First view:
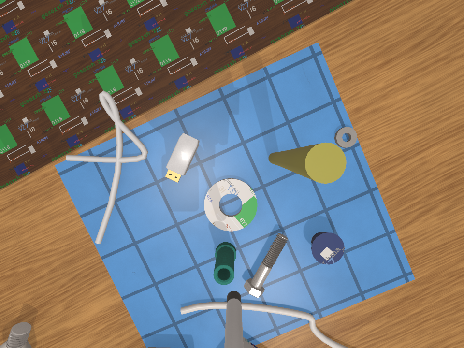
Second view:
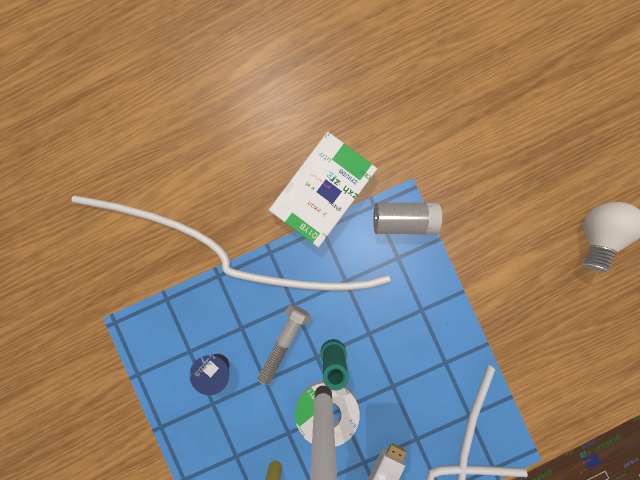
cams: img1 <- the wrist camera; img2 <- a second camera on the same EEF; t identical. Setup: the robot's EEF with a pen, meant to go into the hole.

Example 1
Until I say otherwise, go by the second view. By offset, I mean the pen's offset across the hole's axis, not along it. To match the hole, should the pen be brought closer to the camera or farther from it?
Farther
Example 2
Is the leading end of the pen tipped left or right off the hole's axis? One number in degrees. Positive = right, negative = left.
0
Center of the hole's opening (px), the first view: x=223, y=275
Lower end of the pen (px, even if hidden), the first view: x=234, y=296
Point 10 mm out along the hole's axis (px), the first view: x=223, y=281
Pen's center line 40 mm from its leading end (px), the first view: x=233, y=336
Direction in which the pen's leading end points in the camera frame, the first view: [0.01, -0.08, 1.00]
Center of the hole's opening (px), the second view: x=335, y=377
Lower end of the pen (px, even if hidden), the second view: x=323, y=393
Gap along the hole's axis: 28 mm
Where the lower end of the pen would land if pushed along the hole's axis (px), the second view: x=323, y=373
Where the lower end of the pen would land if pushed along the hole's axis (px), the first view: x=234, y=278
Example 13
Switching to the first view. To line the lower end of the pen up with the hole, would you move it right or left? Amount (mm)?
Left, 9 mm
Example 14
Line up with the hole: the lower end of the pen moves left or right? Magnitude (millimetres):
Left, 9 mm
